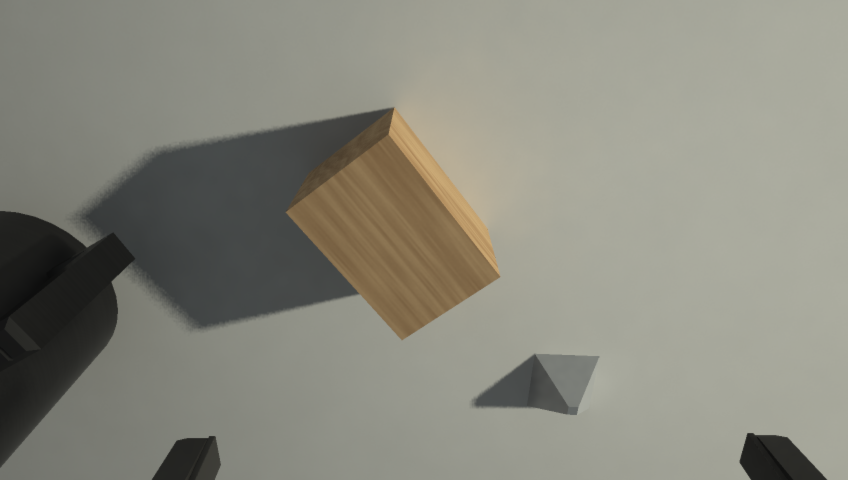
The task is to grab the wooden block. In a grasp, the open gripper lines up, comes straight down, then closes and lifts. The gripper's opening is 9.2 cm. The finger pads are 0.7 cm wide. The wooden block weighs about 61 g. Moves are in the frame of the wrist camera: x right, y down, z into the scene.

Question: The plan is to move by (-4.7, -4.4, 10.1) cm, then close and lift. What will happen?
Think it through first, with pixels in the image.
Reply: Open fingertips: (185, 219) and (448, 217)
Their height above the table: 2.3 cm
Way in: a finger hits the wooden block at (453, 247).
Answer: A finger hits the wooden block on the way in.

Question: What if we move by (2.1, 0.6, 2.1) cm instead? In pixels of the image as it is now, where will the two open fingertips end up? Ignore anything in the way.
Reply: (353, 441) and (787, 439)
